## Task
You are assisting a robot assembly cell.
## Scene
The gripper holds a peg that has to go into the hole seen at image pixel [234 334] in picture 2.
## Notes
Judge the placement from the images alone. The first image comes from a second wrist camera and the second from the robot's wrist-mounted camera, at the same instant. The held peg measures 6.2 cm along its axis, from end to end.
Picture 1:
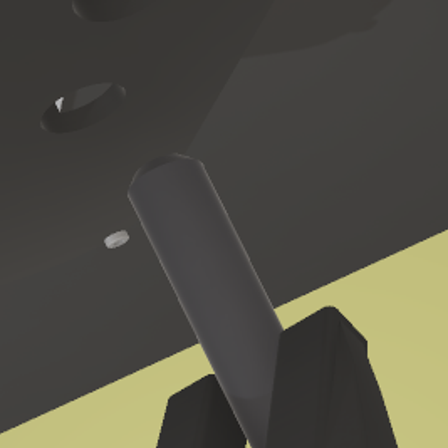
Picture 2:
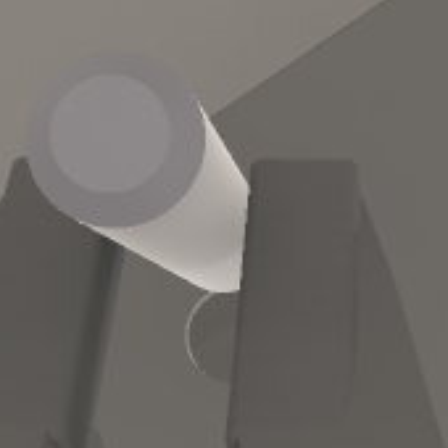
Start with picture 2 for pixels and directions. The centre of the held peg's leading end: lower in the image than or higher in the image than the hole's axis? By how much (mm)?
Higher, 8.2 mm
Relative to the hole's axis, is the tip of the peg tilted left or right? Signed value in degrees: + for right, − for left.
0
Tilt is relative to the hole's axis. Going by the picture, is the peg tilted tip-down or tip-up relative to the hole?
tip-up
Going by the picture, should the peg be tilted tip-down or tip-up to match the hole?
tip-down
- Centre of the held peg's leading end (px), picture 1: [159, 167]
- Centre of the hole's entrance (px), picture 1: [83, 108]
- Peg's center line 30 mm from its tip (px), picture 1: [267, 388]
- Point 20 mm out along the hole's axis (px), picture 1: [168, 266]
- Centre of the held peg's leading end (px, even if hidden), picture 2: [225, 243]
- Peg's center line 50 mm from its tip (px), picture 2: [144, 166]
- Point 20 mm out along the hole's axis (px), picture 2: [213, 313]
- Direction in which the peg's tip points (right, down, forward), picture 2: [-0.03, 0.09, 1.00]
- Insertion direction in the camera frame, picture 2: [-0.02, 0.15, 0.99]
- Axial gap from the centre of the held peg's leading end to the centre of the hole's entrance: 7.3 mm
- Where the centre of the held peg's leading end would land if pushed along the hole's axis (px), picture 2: [232, 254]
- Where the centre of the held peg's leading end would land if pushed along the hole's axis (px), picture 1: [130, 113]
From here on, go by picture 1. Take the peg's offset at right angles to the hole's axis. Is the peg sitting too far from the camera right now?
Yes
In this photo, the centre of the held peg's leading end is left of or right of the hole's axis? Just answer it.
Right
